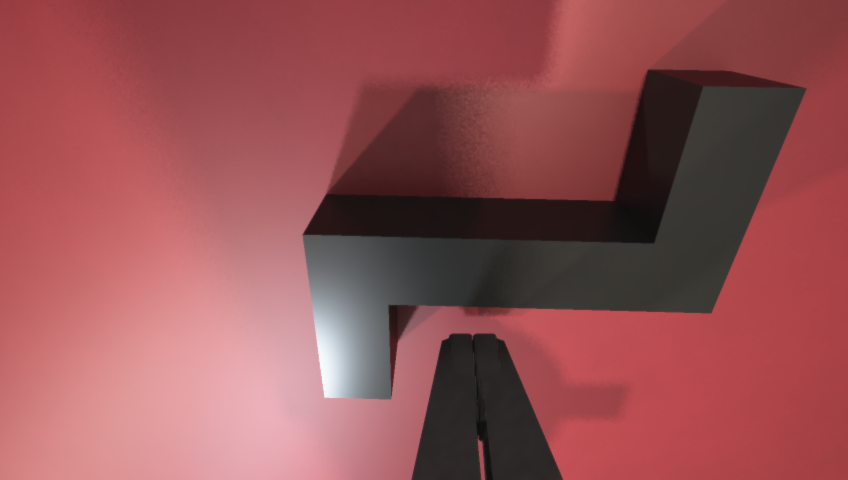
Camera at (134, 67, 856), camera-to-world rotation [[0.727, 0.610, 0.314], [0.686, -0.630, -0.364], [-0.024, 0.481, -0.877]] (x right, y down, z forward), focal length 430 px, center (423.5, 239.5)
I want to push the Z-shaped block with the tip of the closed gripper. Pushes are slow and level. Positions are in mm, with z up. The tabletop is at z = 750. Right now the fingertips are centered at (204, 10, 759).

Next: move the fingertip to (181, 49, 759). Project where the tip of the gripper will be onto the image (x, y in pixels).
(523, 211)

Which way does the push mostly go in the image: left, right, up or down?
up

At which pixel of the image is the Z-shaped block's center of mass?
(507, 250)

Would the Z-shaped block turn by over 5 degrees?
No

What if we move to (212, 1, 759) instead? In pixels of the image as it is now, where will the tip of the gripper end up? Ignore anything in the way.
(469, 374)

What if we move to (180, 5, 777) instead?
(395, 354)
